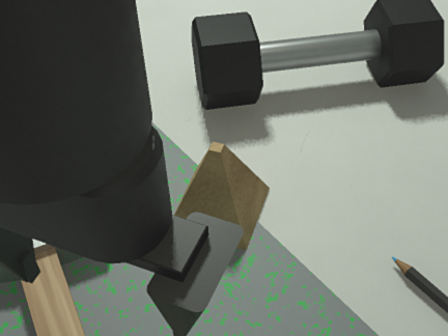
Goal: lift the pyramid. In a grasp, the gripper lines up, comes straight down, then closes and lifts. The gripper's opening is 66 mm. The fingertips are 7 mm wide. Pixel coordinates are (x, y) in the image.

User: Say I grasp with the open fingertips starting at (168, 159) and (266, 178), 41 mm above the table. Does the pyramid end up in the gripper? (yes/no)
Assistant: yes
